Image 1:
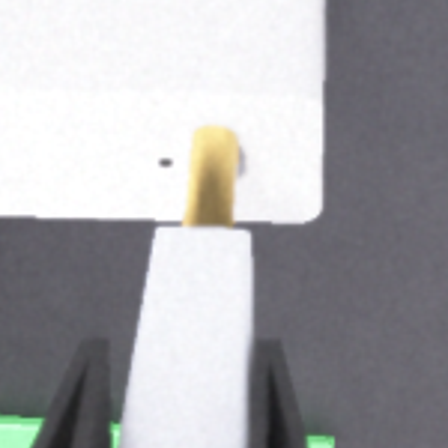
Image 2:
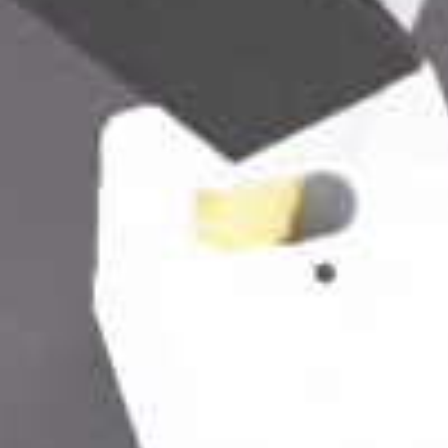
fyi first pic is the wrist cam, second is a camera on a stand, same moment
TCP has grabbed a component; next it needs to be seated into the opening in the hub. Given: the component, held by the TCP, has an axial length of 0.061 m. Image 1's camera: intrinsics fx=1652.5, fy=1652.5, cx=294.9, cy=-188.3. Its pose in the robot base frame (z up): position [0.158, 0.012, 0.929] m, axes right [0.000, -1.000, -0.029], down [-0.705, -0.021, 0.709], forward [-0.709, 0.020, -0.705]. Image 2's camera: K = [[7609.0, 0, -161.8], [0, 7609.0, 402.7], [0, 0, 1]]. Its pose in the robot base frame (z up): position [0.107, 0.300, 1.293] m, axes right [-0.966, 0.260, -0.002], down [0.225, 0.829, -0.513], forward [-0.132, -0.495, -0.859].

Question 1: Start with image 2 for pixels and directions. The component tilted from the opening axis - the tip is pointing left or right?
left

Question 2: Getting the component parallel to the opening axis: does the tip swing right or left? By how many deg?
right, 4°

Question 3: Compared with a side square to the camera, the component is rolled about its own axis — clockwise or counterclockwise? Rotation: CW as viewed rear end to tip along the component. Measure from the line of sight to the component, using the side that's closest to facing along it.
counterclockwise

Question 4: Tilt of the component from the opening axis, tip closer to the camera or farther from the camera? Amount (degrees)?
closer, 1°

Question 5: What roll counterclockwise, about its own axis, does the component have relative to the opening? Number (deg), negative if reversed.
0

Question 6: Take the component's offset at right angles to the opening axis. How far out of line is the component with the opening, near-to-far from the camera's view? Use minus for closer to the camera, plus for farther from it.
-1.9 mm

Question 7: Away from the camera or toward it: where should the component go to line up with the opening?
Away from it
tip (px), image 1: [214, 142]
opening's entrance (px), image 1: [219, 162]
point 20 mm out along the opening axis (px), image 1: [207, 327]
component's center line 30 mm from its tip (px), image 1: [191, 412]
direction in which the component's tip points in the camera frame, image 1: [0.04, -0.76, 0.65]
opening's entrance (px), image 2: [300, 206]
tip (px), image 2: [240, 221]
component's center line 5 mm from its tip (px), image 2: [248, 184]
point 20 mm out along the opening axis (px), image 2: [315, 54]
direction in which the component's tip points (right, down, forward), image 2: [-0.07, 0.51, 0.85]
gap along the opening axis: 0.4 mm
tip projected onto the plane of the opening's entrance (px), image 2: [240, 224]
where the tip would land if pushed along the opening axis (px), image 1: [215, 139]
